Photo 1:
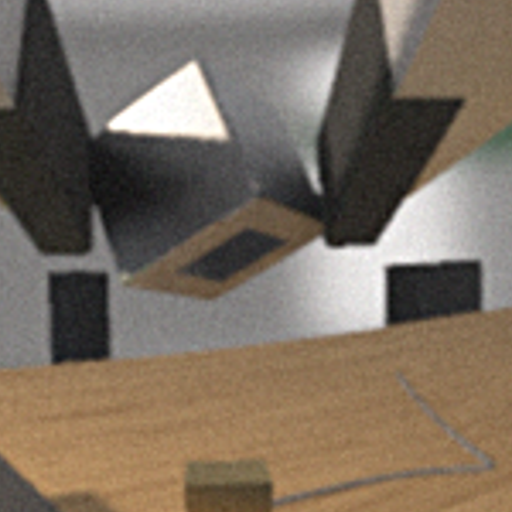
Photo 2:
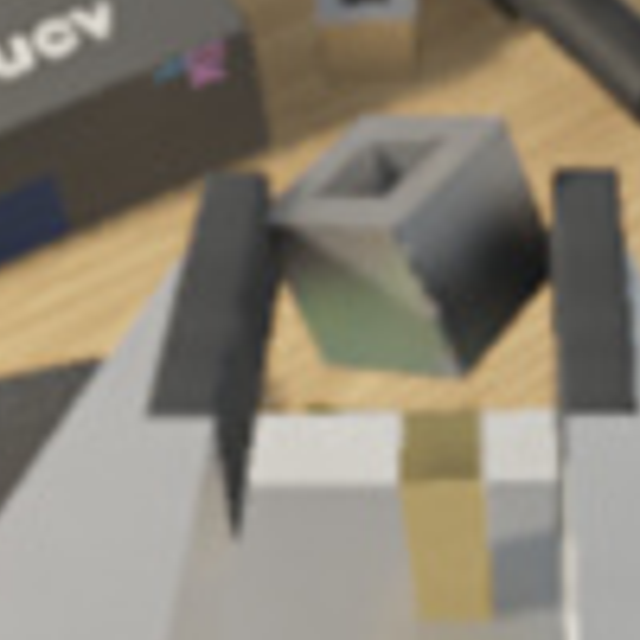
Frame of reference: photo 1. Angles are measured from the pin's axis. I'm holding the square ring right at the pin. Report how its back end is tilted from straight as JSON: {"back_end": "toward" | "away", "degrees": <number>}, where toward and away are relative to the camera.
{"back_end": "away", "degrees": 22.3}

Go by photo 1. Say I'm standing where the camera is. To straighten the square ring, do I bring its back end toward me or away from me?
Toward

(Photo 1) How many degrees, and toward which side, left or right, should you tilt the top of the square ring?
19.4 degrees, right

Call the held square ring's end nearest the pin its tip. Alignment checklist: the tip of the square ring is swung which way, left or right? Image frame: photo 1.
right

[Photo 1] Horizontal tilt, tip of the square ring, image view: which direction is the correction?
Left

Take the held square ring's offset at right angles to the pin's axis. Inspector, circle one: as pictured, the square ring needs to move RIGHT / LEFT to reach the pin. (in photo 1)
Left
